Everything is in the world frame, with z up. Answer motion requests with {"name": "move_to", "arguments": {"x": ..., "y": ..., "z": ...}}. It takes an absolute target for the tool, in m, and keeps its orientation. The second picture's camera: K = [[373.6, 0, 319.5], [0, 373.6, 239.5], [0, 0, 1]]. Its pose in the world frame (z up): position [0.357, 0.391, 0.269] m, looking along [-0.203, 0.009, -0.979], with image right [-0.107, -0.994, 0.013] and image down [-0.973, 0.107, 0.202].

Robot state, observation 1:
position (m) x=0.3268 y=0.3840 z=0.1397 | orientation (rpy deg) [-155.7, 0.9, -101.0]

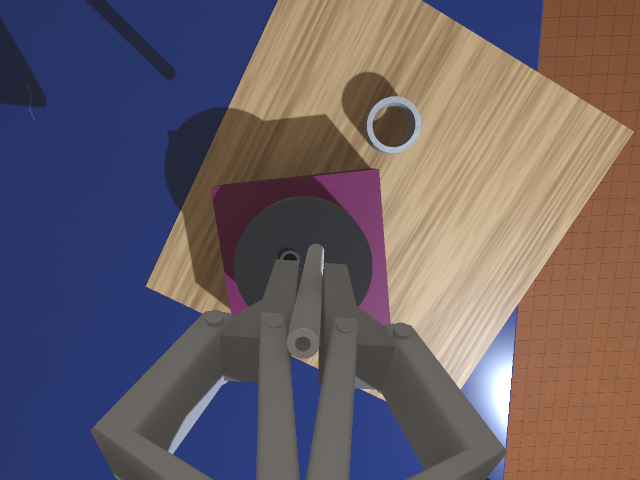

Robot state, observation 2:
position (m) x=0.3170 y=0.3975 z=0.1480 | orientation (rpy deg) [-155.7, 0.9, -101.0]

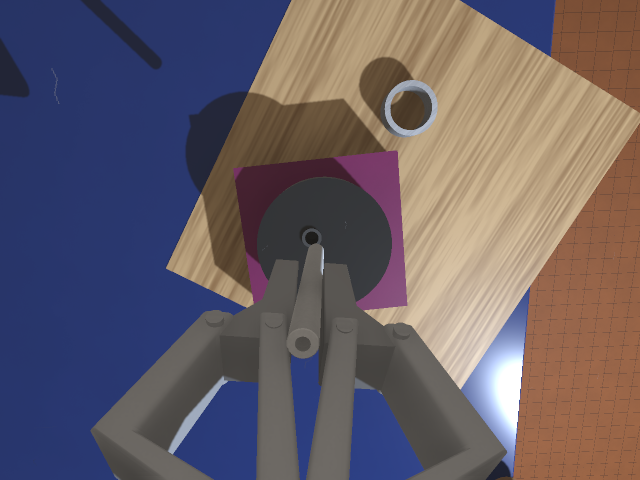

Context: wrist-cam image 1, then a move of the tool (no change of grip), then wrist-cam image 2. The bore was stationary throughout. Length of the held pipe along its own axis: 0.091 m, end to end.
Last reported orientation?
[-155.7, 0.9, -101.0]
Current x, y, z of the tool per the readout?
x=0.3170 y=0.3975 z=0.1480
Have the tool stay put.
{"name": "move_to", "arguments": {"x": 0.3170, "y": 0.3975, "z": 0.1480}}
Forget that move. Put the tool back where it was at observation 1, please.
{"name": "move_to", "arguments": {"x": 0.3268, "y": 0.3840, "z": 0.1397}}
